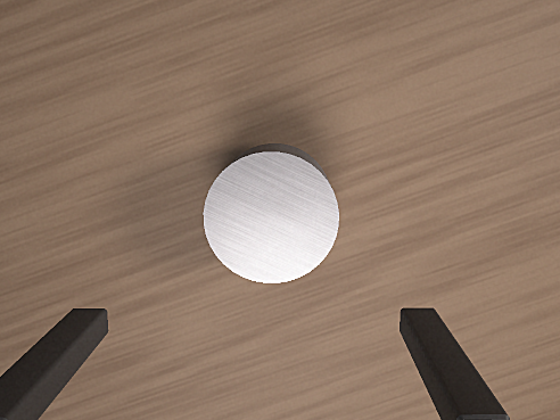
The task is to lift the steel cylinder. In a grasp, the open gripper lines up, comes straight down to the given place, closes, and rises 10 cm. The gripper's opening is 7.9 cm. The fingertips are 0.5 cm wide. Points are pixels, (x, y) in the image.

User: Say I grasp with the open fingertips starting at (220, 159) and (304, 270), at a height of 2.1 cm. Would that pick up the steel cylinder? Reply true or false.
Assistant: true
